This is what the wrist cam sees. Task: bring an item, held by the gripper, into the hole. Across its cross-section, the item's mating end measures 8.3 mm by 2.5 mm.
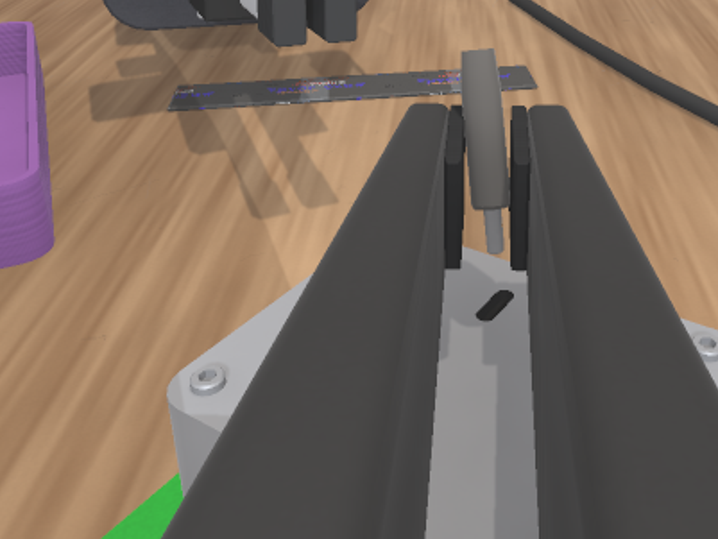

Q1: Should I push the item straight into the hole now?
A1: Not yet. Tilt the item's upper end 5° to the right and 20° toward the viewer, pivoting on its tip. Twist it 30° clockwise, as seen from its upper end. Then push it straight in.
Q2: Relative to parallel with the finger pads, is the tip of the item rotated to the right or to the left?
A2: Right
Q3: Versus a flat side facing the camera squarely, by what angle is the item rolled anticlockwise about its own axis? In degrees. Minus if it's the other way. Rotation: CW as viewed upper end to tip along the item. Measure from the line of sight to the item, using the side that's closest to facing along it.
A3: -2
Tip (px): (495, 248)
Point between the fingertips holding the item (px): (487, 155)
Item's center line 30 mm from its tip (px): (478, 51)
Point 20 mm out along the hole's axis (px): (495, 192)
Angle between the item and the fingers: 110°
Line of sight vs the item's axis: 77°
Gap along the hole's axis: 10.3 mm
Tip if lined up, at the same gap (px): (495, 248)
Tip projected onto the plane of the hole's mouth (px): (495, 305)
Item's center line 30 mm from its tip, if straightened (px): (496, 63)
